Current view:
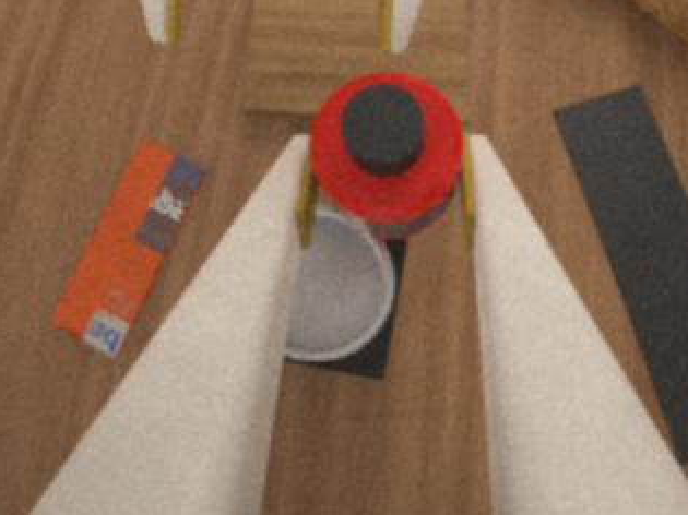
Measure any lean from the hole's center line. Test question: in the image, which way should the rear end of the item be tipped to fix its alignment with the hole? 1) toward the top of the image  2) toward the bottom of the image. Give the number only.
1
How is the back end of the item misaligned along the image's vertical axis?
Tilted down
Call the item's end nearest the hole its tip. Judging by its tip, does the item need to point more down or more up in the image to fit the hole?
down
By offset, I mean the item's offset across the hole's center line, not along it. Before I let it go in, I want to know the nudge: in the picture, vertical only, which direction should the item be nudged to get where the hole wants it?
Down
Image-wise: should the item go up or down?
Down
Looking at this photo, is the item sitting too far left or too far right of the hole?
It's sitting too far right.
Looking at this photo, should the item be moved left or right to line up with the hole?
It should be moved left.
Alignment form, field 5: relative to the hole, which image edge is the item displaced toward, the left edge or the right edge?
Right edge
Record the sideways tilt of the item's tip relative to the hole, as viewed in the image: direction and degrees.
Right, 5°
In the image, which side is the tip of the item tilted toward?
Right
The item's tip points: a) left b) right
b
